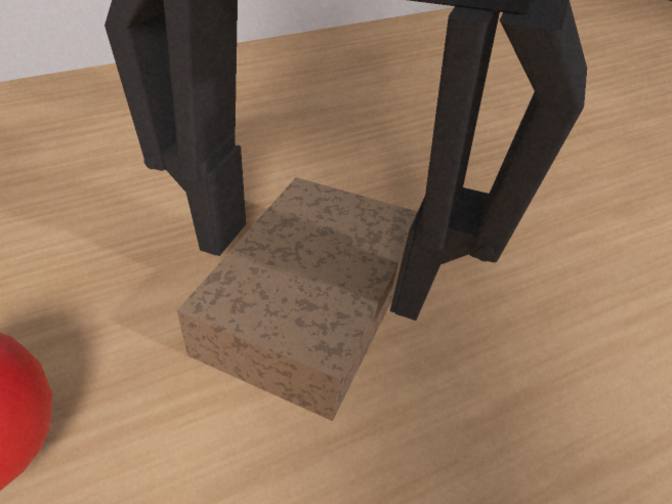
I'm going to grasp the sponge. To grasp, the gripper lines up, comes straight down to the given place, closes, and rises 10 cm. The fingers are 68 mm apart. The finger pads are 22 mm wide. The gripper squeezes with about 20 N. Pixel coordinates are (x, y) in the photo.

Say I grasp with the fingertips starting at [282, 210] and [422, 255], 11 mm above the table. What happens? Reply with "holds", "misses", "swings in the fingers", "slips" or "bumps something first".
holds
